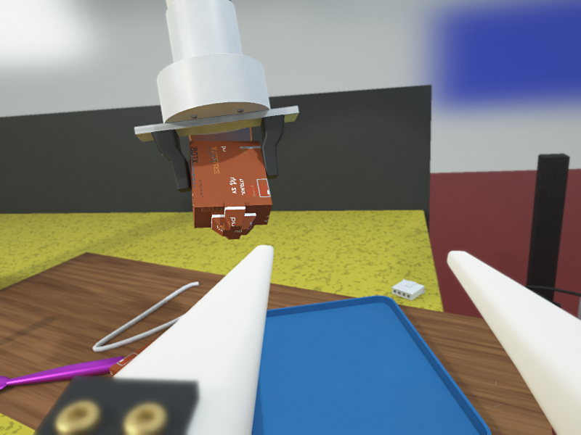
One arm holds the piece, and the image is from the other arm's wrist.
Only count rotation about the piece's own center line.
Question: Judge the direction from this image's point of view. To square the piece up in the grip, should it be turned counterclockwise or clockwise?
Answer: Counterclockwise

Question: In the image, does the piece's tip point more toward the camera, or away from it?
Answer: Toward
